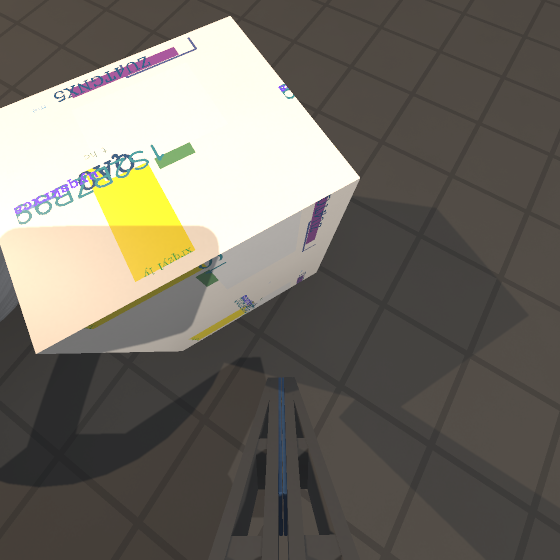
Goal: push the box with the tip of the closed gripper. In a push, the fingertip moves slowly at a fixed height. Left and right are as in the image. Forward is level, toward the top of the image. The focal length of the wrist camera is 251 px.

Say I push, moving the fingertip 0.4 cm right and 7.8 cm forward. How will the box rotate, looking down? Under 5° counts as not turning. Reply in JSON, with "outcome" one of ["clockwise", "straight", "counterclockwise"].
{"outcome": "counterclockwise"}

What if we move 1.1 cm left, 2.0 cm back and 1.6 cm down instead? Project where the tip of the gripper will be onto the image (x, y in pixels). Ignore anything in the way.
(255, 440)

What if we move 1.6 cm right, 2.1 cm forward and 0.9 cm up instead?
(326, 336)

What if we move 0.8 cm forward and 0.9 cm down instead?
(281, 369)

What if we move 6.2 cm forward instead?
(281, 240)
